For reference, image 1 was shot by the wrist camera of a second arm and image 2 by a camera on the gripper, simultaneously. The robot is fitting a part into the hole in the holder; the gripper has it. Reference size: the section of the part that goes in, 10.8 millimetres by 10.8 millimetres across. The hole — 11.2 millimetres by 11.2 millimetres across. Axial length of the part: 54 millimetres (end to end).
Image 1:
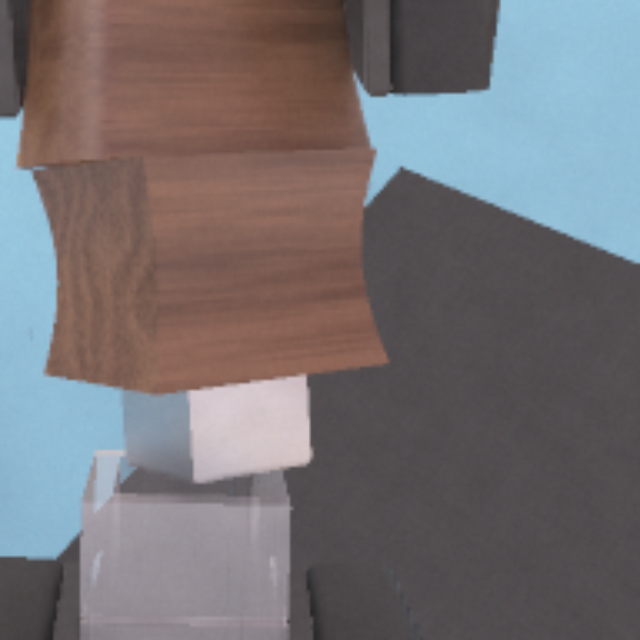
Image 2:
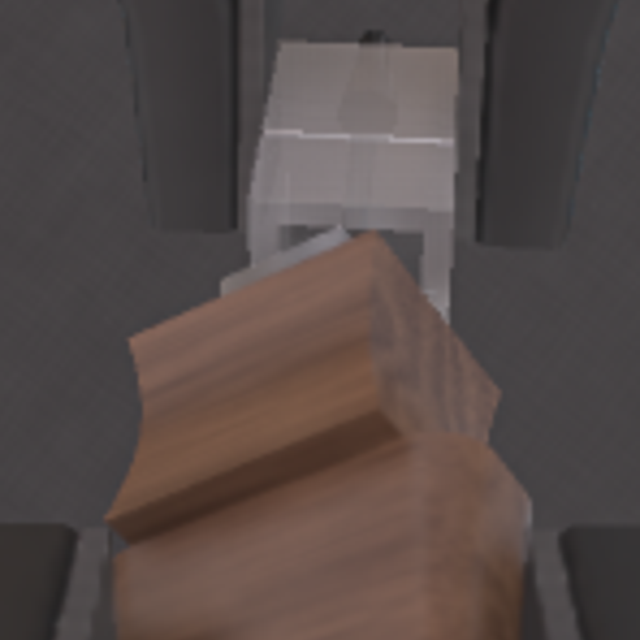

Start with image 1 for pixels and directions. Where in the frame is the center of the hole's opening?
(186, 475)
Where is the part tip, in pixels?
(217, 465)
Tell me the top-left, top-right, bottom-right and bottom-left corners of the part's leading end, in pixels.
(130, 465), (236, 448), (306, 464), (195, 484)
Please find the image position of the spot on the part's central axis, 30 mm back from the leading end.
(195, 91)
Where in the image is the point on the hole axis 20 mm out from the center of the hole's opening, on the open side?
(190, 226)
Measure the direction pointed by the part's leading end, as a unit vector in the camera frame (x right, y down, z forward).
[0.06, 1.00, 0.02]
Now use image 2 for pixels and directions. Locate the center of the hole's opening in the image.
(349, 285)
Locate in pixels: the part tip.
(317, 294)
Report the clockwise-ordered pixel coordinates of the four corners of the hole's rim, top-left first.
(277, 224), (423, 231), (418, 343), (279, 336)
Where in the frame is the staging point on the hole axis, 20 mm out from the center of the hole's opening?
(330, 469)
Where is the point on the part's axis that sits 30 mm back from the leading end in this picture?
(314, 617)
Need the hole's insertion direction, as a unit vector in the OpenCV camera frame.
[0.07, -0.54, 0.84]
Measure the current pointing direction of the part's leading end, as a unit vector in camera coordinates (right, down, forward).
[-0.01, -0.60, 0.80]
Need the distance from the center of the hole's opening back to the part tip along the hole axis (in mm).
0.8 mm
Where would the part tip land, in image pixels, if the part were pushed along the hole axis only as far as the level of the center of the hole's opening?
(318, 287)
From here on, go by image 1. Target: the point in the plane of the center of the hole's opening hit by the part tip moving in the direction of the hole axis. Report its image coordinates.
(217, 474)
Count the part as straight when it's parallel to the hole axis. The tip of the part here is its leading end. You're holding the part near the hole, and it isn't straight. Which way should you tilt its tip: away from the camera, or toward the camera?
away
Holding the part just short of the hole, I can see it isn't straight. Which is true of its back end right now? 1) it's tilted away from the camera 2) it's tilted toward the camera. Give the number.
1
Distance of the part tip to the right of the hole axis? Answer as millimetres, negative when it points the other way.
2.4
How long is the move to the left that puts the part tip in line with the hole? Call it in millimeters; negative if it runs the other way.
2.4
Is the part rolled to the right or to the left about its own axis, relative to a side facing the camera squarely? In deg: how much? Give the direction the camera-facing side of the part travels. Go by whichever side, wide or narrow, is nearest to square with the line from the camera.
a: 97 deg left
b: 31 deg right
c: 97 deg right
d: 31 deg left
b
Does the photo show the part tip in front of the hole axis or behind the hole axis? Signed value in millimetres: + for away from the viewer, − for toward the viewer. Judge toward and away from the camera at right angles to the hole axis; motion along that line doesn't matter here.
0.4
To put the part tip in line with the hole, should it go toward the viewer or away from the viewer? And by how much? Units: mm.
Toward, 0.4 mm
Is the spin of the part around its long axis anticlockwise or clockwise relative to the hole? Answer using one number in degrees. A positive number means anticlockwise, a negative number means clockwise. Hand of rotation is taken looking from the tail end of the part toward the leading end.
31
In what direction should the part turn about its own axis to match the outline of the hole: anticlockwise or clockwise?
Clockwise
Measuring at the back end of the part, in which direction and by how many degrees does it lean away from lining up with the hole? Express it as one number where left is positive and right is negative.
+4°
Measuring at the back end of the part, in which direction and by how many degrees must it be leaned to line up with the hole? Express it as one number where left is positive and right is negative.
-4°
